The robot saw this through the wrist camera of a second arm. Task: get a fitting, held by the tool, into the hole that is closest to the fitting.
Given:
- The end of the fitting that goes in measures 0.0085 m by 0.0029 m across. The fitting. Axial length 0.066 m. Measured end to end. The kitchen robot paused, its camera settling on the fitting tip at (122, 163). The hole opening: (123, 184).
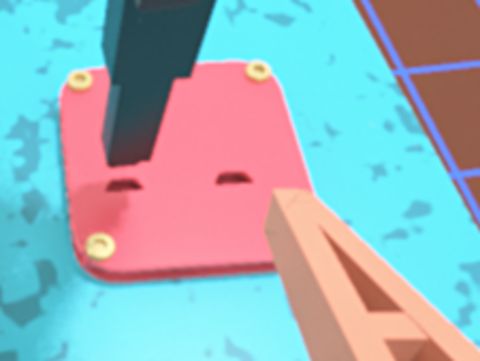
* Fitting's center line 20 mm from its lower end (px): (136, 101)
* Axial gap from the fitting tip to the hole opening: 9.3 mm
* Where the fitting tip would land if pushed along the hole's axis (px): (118, 186)
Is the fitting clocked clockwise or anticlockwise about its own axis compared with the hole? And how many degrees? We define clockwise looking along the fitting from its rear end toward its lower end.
4° anticlockwise
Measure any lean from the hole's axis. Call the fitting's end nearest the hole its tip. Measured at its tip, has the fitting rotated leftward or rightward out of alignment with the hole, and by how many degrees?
Leftward, 2°
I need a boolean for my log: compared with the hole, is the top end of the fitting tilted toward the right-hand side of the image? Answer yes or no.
yes
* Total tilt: 2°
